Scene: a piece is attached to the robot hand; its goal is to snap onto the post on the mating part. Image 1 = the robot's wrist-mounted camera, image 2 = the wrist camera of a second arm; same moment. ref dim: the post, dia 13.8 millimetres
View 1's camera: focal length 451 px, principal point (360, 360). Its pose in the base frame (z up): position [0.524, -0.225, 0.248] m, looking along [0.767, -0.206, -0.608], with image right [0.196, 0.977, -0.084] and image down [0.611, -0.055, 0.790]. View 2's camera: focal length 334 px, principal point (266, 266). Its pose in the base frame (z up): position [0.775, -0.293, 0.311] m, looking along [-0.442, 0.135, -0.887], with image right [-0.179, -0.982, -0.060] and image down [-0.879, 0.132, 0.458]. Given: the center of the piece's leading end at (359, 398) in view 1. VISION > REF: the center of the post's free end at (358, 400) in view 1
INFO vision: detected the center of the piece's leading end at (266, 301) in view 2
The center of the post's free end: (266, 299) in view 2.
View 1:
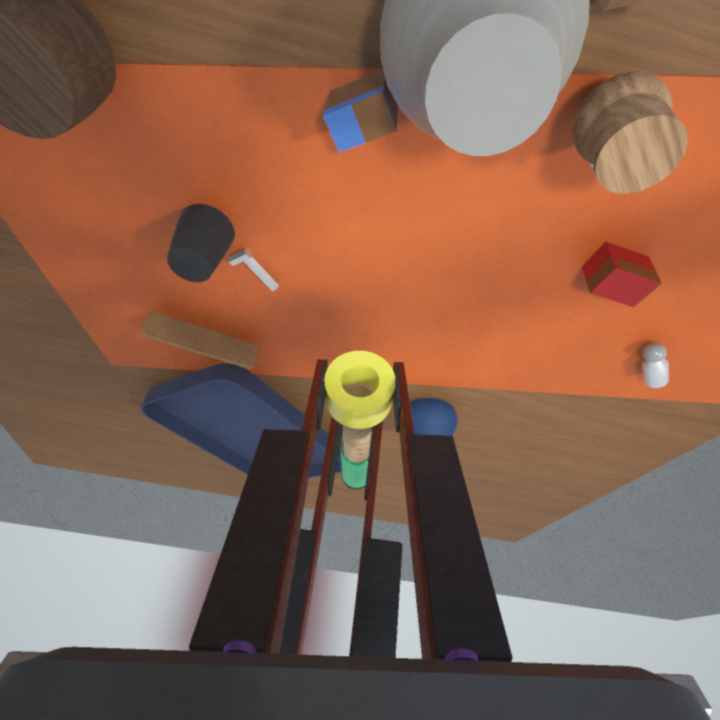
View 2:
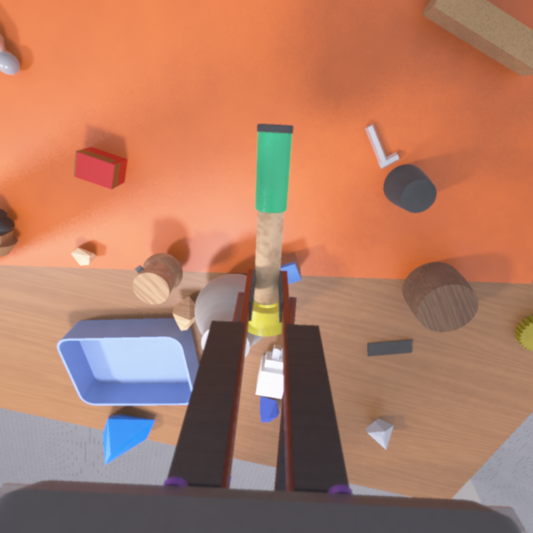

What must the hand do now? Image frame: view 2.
It's lined up and straight, so slide it straight on.
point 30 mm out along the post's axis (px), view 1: (360, 360)
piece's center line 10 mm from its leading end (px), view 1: (359, 386)
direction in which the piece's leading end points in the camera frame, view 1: [-0.03, 0.54, 0.84]
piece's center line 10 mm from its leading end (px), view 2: (265, 316)
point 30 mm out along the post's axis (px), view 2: (263, 343)
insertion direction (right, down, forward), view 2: [0.05, -0.92, -0.39]
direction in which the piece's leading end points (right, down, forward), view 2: [0.06, -0.92, -0.39]
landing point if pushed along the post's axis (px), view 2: (266, 299)
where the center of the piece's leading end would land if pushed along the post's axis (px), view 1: (358, 400)
